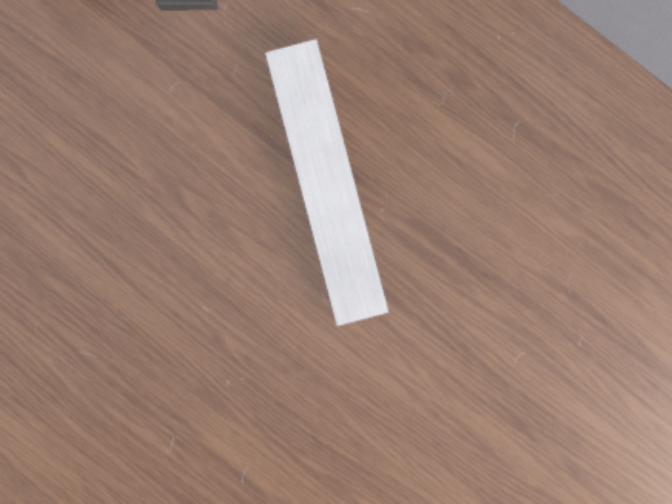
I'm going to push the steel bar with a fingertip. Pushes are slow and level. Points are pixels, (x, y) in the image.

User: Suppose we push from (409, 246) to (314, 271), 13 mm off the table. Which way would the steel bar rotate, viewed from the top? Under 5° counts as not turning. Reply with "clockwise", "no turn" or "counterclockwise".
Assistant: clockwise
